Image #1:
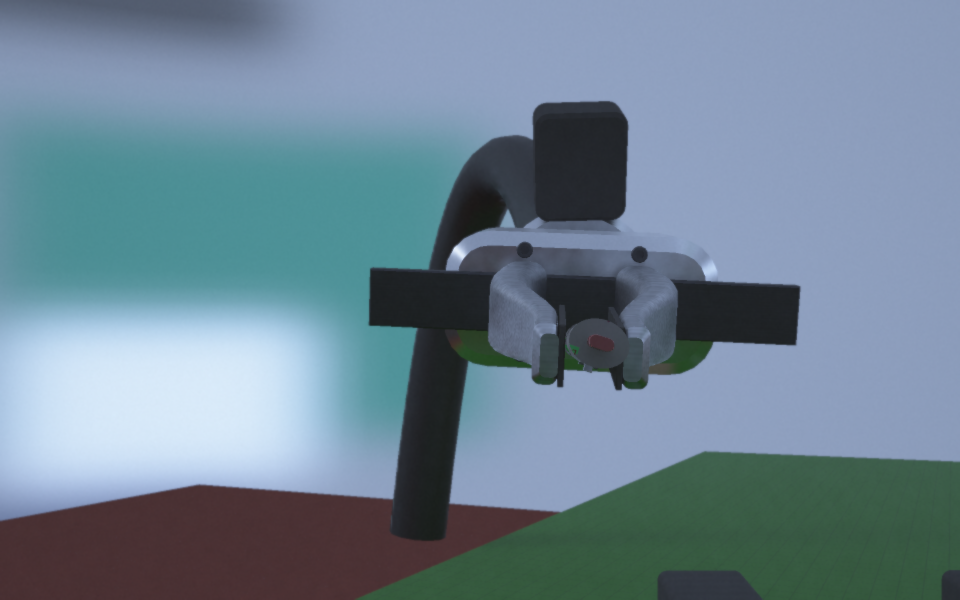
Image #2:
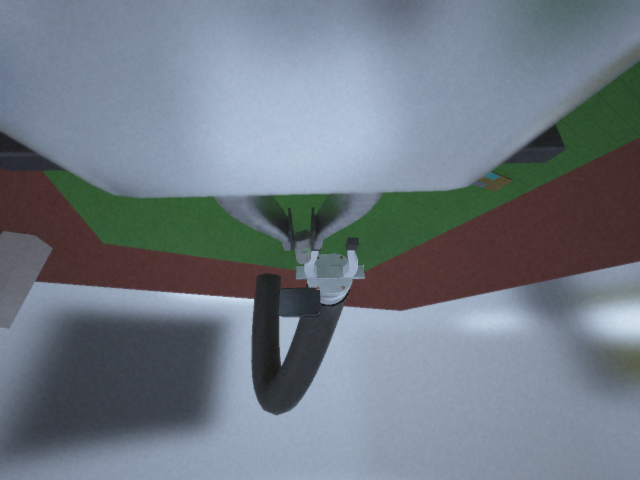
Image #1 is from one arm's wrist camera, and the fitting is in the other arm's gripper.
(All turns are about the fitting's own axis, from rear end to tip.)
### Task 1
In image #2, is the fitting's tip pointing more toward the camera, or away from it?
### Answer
away

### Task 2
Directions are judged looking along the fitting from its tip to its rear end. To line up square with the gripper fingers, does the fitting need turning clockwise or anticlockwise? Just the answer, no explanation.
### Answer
anticlockwise

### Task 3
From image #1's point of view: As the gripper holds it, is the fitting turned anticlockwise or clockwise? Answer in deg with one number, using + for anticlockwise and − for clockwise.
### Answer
-15.6

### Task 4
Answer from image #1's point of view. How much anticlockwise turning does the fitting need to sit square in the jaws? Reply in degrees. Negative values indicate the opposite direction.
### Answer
+15.6
